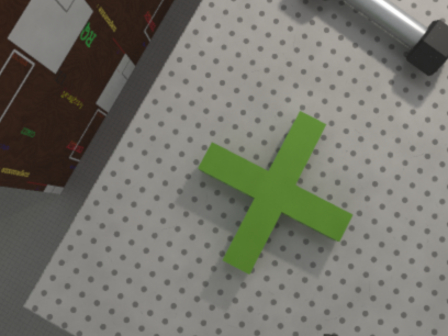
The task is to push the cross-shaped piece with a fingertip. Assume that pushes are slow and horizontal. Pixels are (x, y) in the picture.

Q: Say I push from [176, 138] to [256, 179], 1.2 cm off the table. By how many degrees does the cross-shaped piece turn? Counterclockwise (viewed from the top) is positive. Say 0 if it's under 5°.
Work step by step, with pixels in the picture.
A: In the picture, it goes mostly right.
The center of mass is at [274, 192].
The push's line passes through the center of mass.
Pushing right, through the center of mass, slides it with almost no turn.
Answer: 0
